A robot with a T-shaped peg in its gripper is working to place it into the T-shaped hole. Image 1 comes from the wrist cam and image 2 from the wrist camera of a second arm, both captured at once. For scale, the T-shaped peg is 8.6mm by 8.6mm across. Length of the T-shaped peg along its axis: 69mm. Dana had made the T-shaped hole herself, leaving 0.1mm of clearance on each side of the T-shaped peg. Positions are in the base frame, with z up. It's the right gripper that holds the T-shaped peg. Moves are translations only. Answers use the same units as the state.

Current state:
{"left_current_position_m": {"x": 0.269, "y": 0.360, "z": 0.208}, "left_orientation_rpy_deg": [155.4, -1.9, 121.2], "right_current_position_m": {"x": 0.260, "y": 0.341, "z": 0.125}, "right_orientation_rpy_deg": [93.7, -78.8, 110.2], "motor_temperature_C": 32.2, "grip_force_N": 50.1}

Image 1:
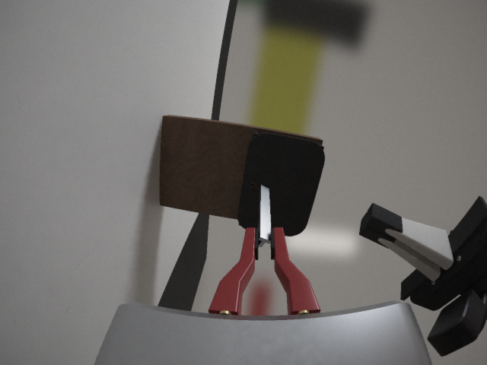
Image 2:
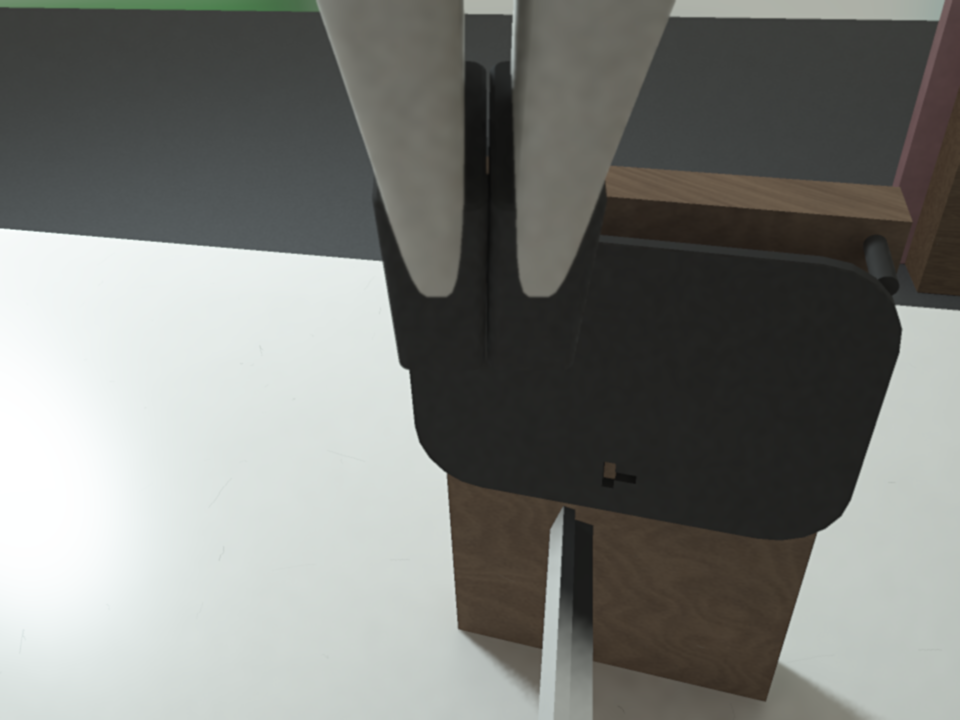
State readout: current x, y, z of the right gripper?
{"x": 0.260, "y": 0.341, "z": 0.125}
